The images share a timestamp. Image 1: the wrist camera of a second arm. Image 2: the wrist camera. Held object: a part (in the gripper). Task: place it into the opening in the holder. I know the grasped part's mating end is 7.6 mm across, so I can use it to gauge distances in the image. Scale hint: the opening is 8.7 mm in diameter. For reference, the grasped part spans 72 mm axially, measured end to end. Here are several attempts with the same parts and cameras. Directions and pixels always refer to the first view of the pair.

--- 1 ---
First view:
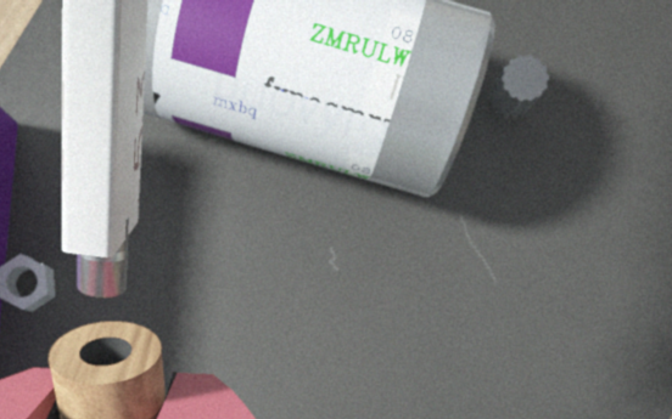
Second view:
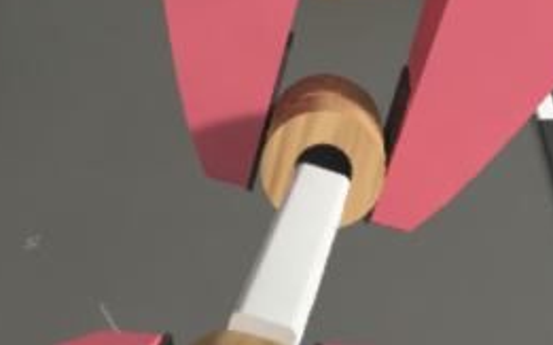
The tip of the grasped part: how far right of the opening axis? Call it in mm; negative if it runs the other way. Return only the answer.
1
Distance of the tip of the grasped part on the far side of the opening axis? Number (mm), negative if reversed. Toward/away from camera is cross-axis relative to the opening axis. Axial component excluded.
1
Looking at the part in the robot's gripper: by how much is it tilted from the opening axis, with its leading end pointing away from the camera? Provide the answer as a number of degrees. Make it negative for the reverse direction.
-7.8
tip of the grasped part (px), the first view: (101, 288)
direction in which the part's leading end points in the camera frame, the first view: [-0.13, 0.89, 0.43]

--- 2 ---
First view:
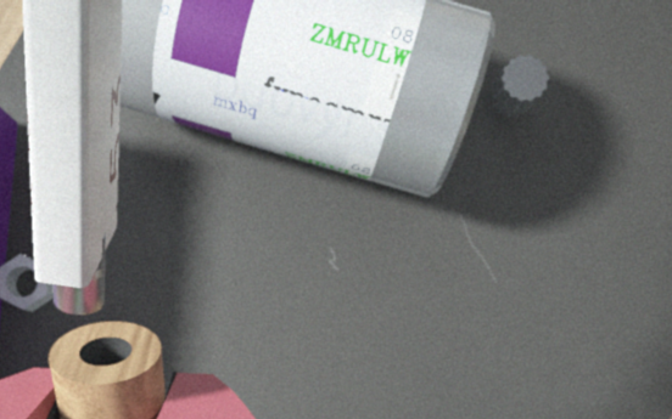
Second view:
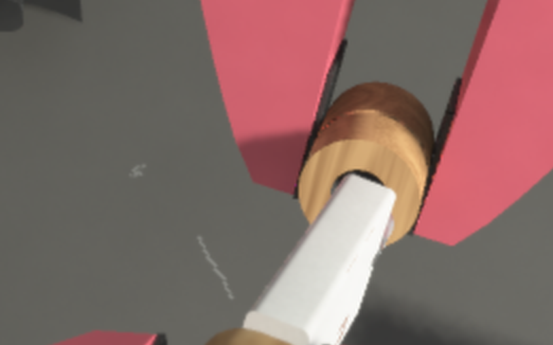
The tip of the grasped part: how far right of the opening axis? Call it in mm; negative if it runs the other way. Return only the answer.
-3
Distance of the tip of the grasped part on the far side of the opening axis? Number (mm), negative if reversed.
-2
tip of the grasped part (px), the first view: (79, 302)
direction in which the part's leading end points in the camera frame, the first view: [-0.16, 0.80, 0.58]

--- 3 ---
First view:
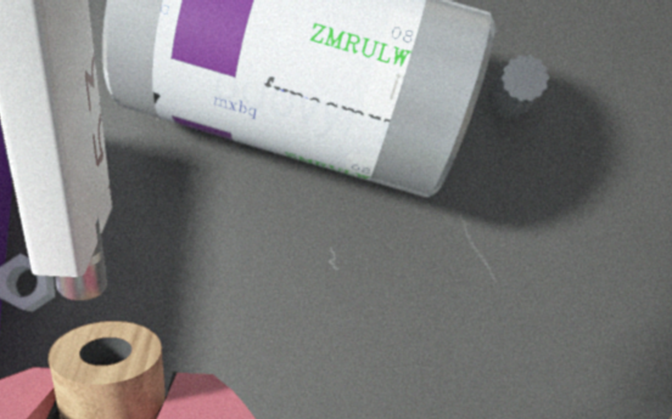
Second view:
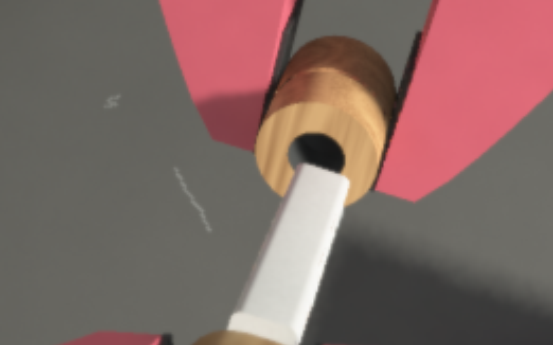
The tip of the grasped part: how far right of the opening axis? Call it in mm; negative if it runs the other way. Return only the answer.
-2
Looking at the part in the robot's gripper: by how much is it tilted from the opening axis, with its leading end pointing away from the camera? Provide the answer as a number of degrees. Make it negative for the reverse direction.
5.1
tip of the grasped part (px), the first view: (82, 286)
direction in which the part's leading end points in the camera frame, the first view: [-0.05, 0.76, 0.65]

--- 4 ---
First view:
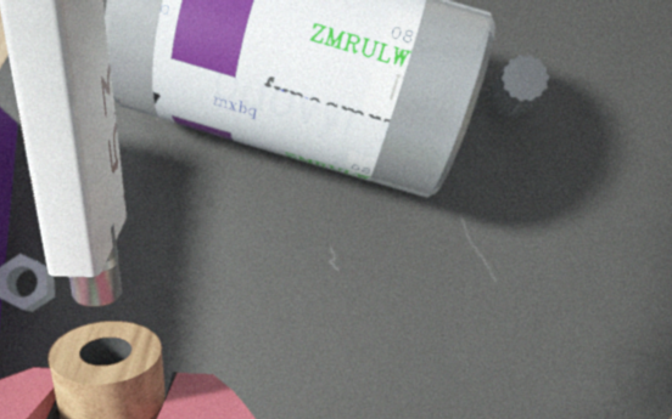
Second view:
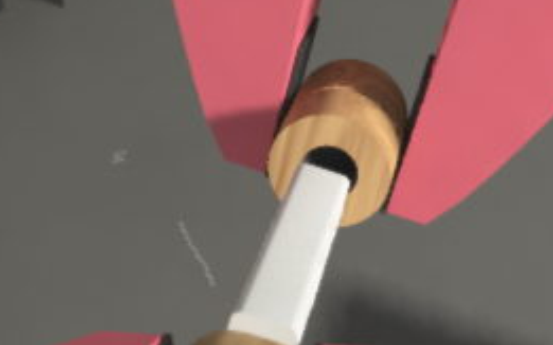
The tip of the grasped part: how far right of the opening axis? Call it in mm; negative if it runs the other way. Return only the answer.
0
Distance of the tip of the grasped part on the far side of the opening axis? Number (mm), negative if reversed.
0
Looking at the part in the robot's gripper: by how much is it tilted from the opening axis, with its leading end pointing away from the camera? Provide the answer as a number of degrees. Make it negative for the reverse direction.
0.0
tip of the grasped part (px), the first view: (97, 294)
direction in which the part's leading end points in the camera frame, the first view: [-0.03, 0.81, 0.58]
